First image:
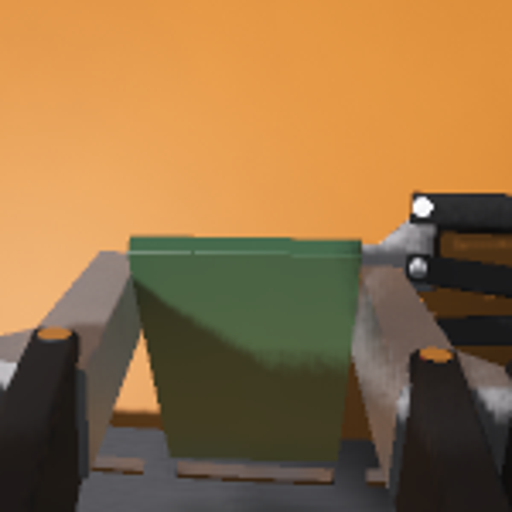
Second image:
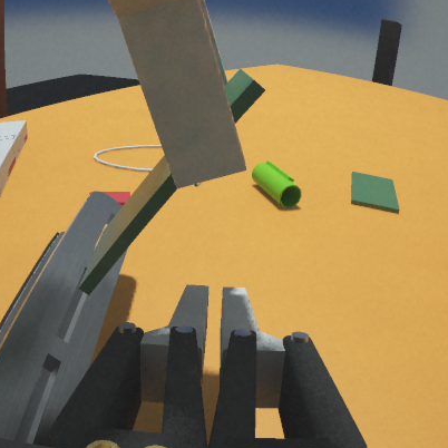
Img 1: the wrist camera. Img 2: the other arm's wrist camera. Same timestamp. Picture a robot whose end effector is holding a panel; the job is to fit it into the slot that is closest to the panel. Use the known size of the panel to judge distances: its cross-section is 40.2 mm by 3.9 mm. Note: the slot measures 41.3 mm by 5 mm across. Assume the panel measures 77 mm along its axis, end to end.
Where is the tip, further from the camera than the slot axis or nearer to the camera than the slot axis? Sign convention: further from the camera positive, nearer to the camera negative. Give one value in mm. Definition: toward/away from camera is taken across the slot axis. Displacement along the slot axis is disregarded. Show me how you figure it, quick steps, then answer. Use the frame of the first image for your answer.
The first image: tip at [253, 453], slot at [255, 474]
The second image: tip at [96, 259], slot at [77, 301]
Let g be the gap along the axis, d the offset away from the first image's camera, and s the offset to the right in the first image
s ≈ -0.9 mm
In the first image it looks 5.0 mm out along the axis: 0.48 g + 0.88 d = 5.0
In the second image it looks 14.5 mm out along the axis: 0.78 g + 0.11 d - 0.61 s = 14.5
Solving: g = 18.5 mm, d = -4.4 mm
Final answer: -4.4

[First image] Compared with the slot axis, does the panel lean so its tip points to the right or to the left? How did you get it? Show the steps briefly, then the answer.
Tip at [253, 453]
50 mm back along its center line: [248, 334]
If it were straight, that would be at [263, 327]
The difference has a component of 14.6 px to the left
At about 5.14 px/mm, that's 14.6 / 5.14 = 2.8 mm
Its back end leans asin(2.8 / 50) = 3° that way, so its tip points to the right
Final answer: Right

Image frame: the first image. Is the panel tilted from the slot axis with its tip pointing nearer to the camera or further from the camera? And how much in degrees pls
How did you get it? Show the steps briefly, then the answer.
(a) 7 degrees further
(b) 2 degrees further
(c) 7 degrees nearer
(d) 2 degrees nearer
If it were straight, the panel would be seen about 30° from end-on
It's seen about 28° from end-on
Its back end leans 30 - 28 = 2° nearer to the camera, so its tip points further from the camera
Final answer: b
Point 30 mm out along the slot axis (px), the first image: [260, 413]
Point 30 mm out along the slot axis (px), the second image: [126, 247]
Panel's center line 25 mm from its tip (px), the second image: [140, 205]
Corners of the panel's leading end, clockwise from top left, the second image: [102, 231], [111, 237], [88, 295], [78, 288]
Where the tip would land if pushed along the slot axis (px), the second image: [68, 292]
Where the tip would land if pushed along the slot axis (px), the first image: [251, 488]
